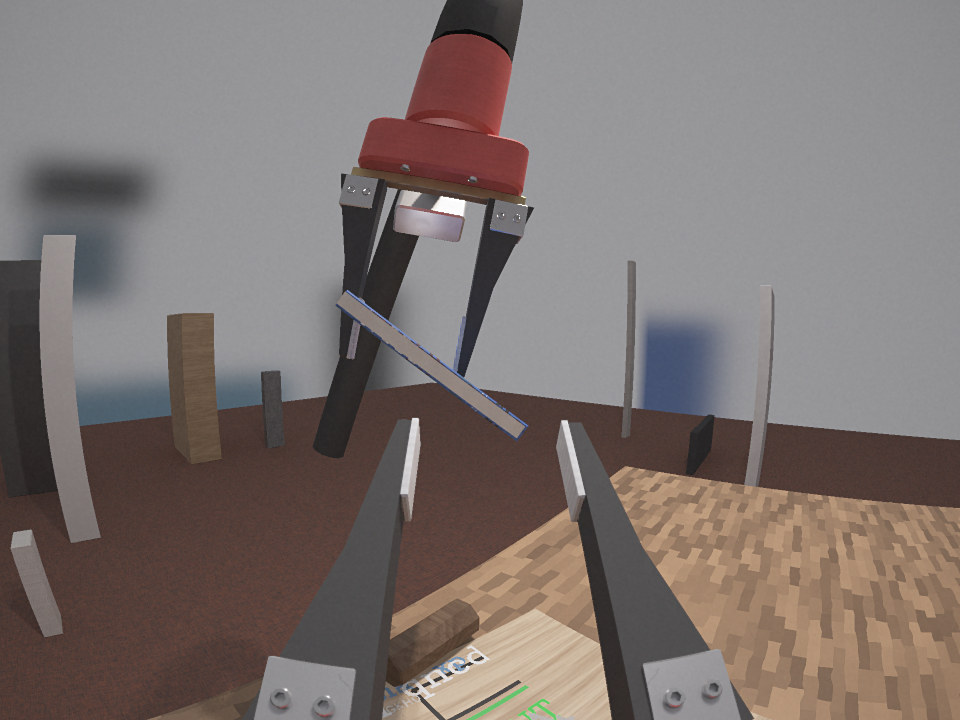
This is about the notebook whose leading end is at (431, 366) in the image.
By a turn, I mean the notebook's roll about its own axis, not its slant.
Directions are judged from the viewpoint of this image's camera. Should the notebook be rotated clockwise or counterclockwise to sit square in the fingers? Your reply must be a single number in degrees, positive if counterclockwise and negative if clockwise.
27
